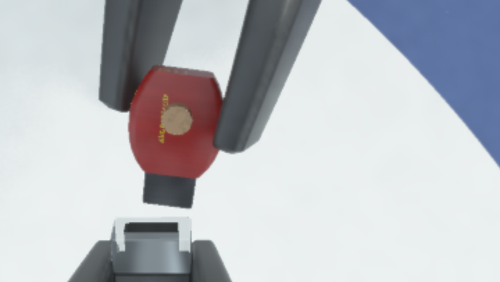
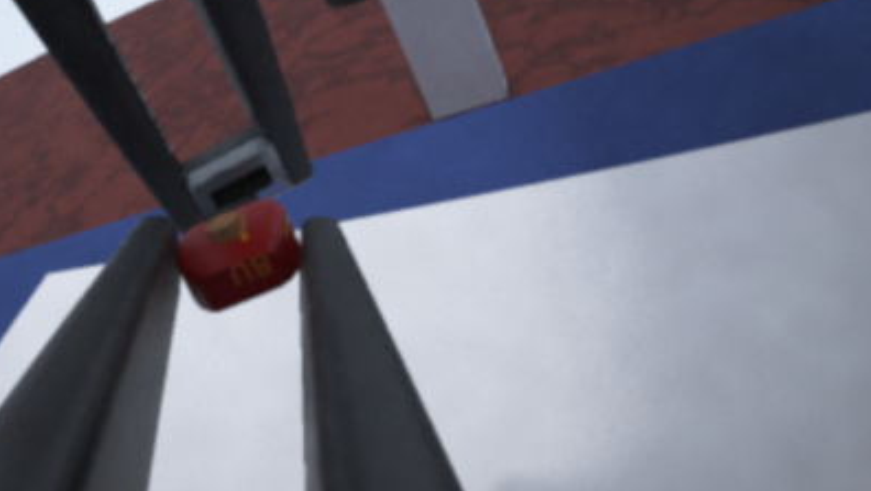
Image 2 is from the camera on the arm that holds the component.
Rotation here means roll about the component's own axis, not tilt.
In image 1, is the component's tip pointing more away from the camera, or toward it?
Away
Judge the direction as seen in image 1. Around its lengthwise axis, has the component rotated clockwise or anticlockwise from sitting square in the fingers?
Anticlockwise
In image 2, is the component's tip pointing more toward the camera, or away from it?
Away
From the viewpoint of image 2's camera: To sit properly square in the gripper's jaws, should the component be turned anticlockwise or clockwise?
Clockwise
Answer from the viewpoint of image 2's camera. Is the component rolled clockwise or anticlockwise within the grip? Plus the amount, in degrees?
22° anticlockwise
